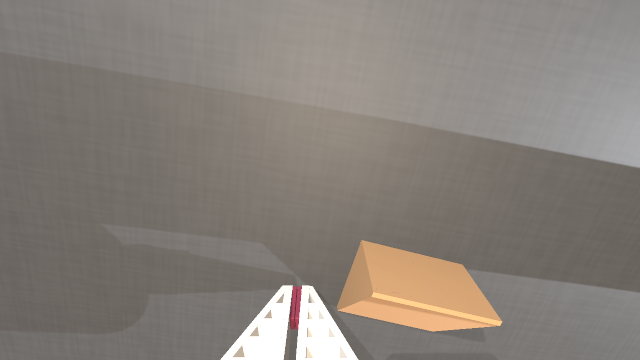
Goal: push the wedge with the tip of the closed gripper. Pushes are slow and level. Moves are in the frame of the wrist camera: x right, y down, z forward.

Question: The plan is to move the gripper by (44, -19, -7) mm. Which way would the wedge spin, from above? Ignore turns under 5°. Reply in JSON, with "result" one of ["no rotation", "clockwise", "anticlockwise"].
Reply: {"result": "clockwise"}
